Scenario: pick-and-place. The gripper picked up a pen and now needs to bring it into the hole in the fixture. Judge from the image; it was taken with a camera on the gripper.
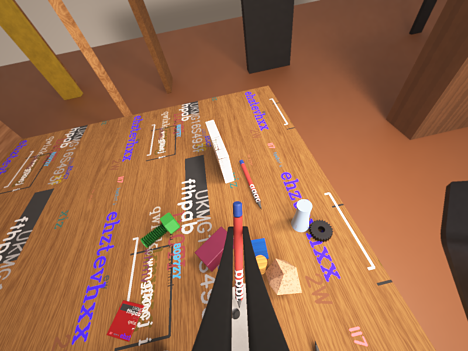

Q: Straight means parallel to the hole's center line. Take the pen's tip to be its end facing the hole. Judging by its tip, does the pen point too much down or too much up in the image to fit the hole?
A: down

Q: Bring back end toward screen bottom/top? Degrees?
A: Toward screen bottom, 32°

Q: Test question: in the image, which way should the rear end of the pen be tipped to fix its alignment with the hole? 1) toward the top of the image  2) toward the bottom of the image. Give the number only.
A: 2

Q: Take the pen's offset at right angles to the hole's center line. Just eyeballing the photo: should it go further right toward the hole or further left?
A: It should go further left.

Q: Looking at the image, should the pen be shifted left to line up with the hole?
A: Yes

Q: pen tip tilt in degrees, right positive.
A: -5

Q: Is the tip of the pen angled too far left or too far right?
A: Too far left

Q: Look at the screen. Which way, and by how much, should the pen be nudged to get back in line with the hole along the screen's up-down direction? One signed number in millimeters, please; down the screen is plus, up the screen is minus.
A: +5.0 mm

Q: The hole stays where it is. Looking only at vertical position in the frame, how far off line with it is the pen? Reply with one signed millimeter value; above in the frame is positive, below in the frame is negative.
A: +5.0 mm
